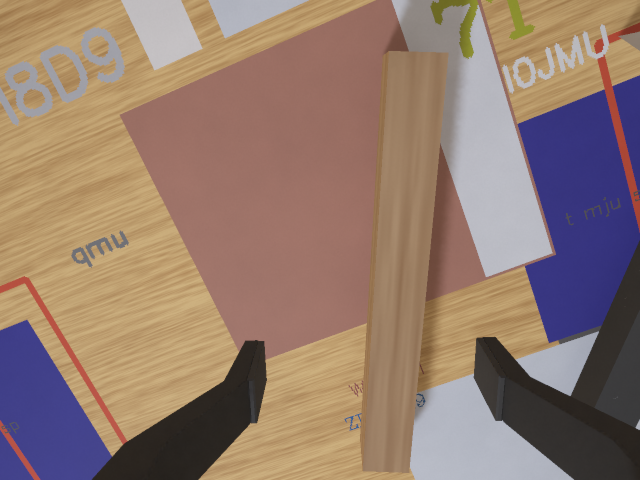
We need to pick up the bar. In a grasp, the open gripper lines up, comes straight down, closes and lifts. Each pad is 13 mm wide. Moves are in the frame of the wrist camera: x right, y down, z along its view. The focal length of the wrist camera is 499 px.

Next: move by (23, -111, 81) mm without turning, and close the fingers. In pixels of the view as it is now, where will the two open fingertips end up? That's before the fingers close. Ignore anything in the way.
(335, 77) and (470, 73)

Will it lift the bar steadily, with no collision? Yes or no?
Yes
